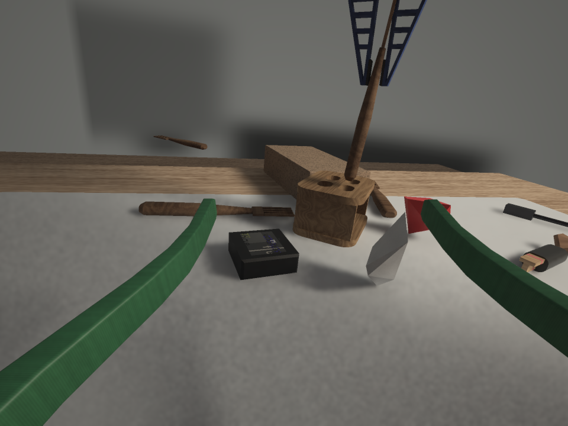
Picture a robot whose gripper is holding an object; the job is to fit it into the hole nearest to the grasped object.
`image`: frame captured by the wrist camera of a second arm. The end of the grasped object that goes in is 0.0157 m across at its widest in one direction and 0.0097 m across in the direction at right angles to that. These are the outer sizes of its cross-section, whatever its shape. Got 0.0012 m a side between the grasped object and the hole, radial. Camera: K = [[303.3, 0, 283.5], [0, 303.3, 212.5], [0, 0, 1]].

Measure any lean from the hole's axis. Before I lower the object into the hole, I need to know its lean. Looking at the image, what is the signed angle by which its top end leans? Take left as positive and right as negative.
-4°

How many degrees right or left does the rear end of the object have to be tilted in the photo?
4° left.

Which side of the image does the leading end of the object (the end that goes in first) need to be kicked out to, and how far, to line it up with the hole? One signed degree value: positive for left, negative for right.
-4°
